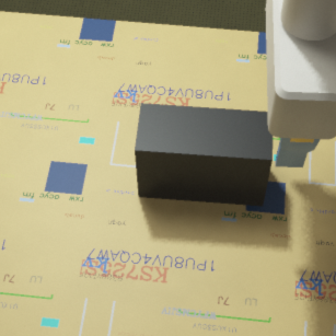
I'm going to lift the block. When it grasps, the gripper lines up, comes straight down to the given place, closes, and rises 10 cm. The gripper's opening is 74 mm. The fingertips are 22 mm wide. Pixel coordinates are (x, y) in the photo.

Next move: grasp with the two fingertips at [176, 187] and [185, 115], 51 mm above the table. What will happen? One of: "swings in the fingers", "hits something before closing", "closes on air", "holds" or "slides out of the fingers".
holds
